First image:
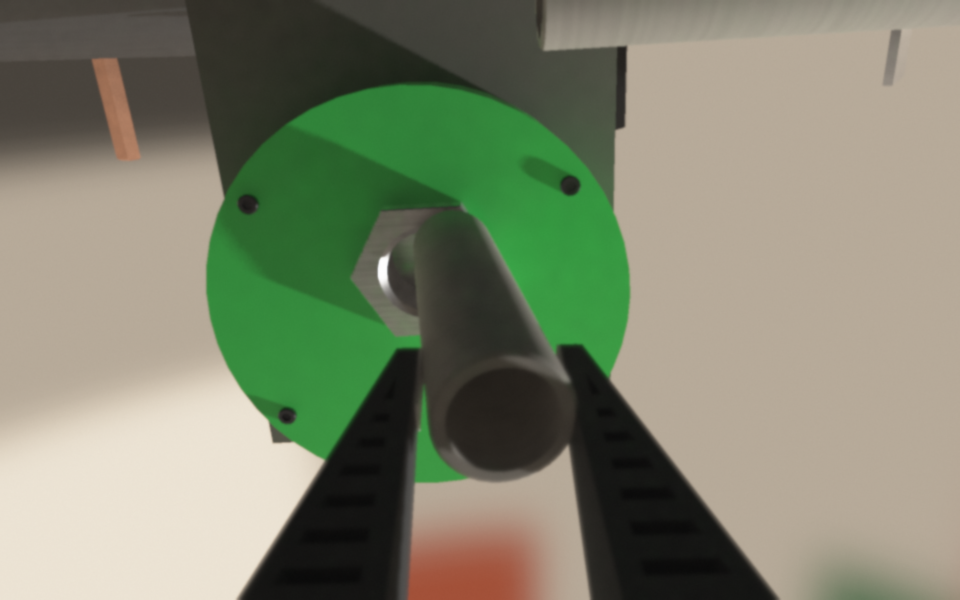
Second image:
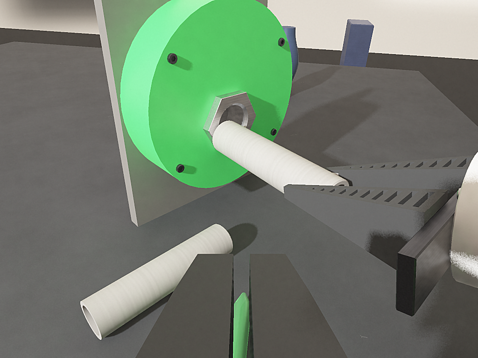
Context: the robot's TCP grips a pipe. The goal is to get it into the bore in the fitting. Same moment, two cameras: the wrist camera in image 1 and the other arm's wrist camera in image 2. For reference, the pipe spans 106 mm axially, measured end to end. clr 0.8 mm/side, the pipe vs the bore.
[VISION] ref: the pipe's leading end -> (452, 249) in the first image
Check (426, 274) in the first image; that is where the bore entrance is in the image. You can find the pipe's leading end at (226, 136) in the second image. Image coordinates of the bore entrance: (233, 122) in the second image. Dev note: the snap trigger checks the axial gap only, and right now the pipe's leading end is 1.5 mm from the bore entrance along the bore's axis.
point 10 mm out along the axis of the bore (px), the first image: (424, 283)
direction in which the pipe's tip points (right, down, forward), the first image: [-0.12, -0.35, 0.93]
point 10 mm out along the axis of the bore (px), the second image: (242, 126)
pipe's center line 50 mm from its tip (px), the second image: (269, 161)
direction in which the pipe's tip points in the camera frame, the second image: [-0.61, -0.42, 0.67]
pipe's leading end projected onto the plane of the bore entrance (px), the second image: (224, 135)
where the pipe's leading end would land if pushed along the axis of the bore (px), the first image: (452, 248)
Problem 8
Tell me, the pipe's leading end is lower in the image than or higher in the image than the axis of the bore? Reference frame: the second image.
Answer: lower
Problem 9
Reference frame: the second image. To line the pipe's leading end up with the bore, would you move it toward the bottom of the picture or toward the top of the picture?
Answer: up
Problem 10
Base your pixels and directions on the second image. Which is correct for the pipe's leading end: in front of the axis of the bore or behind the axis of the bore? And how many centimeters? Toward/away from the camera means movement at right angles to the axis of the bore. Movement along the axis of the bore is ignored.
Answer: in front, 0.3 cm
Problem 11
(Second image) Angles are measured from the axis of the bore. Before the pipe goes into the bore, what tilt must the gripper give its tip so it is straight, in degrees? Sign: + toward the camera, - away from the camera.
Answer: +5°
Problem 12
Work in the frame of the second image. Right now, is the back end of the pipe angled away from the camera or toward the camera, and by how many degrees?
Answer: Toward the camera, 5 degrees
